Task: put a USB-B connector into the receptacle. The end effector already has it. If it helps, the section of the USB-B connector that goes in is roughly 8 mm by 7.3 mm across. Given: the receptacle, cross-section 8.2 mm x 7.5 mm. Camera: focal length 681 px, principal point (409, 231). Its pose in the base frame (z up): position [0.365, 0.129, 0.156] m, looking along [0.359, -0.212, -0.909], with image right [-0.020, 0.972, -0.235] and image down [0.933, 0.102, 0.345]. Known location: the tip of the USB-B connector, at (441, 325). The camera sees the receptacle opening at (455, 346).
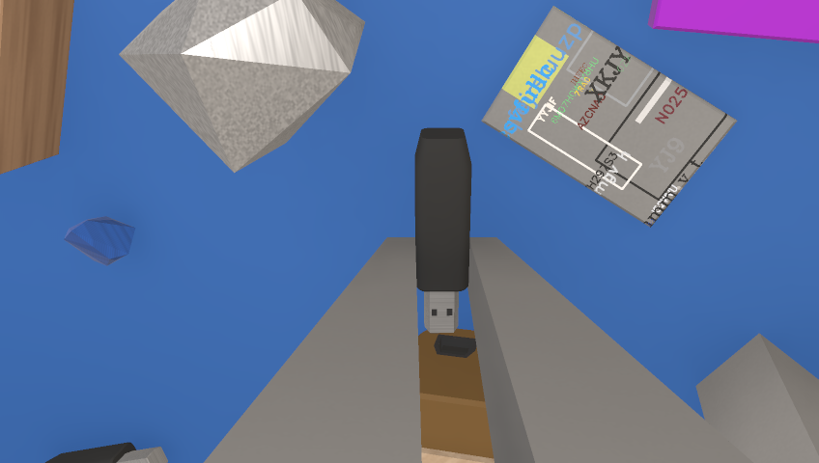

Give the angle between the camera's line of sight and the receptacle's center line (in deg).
60°
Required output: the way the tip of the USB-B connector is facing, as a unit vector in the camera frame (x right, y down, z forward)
[0.01, 0.92, 0.40]
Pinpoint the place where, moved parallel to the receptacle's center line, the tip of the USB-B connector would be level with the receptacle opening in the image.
(440, 351)
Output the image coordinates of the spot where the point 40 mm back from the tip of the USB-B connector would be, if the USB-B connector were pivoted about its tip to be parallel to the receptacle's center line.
(443, 162)
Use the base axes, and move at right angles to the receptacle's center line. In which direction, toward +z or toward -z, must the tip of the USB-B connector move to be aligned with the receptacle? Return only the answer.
-z
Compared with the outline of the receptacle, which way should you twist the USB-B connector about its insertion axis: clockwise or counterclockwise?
Twist it clockwise.
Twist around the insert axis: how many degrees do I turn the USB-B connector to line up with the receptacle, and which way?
14°, clockwise
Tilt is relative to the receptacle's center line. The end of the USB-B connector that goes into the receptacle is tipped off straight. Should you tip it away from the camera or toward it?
toward
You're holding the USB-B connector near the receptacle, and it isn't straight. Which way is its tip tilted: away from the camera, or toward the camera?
away
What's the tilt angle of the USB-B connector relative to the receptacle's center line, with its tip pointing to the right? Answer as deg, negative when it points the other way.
0
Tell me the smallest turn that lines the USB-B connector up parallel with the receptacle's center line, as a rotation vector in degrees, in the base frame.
[0, -3, 0]
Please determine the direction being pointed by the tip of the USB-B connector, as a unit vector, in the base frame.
[1.00, 0.02, -0.05]
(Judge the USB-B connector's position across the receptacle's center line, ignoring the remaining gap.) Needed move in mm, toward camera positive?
-2.6 mm
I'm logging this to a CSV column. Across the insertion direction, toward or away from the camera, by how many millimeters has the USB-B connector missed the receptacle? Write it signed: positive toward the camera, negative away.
2.6
